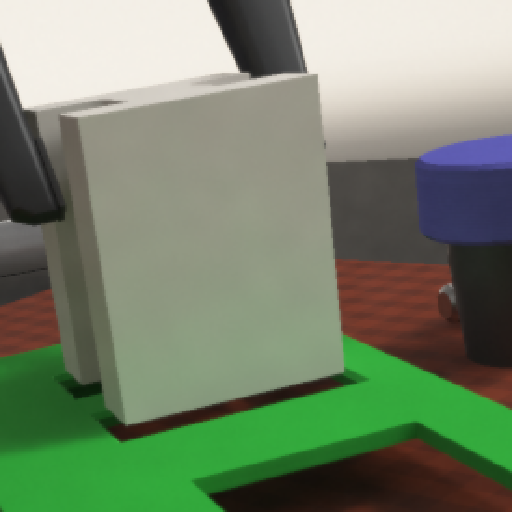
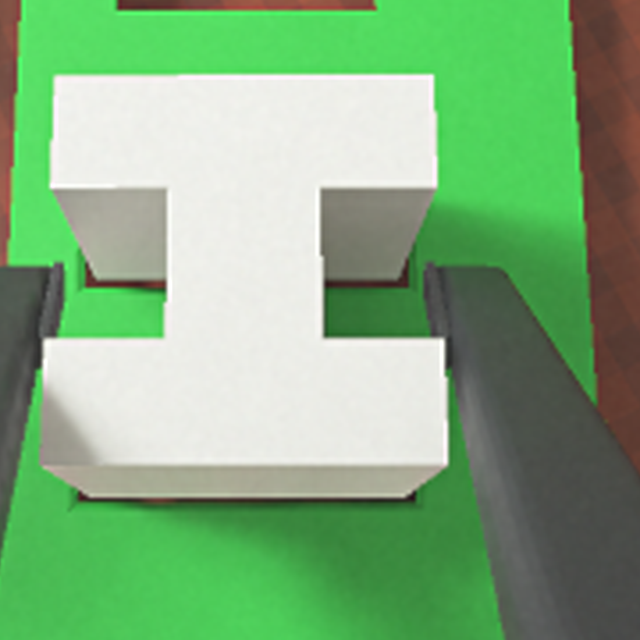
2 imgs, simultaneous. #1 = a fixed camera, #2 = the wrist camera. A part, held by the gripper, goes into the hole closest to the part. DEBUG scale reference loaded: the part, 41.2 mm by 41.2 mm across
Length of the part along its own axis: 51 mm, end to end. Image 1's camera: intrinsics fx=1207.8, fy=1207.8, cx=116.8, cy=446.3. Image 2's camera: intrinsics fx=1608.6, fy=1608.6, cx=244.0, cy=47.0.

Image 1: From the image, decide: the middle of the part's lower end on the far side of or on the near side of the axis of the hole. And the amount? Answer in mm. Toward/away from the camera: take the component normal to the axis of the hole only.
Far side, 1 mm
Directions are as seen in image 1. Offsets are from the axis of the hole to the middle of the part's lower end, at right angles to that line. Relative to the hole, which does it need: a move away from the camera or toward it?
toward
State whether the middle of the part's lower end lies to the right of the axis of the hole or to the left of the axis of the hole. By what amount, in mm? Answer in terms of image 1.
0 mm
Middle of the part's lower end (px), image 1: (196, 370)
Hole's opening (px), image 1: (199, 378)
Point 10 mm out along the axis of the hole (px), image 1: (192, 327)
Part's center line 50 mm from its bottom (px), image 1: (160, 99)
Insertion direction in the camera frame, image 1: [0.15, 0.93, 0.34]
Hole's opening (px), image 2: (246, 331)
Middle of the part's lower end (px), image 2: (247, 338)
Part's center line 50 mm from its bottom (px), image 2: (244, 264)
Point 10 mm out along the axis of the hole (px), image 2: (246, 319)
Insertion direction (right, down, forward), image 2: [0.00, 0.33, 0.94]
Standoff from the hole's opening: 1 mm
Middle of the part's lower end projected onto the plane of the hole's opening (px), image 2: (247, 340)
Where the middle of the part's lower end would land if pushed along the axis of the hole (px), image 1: (197, 376)
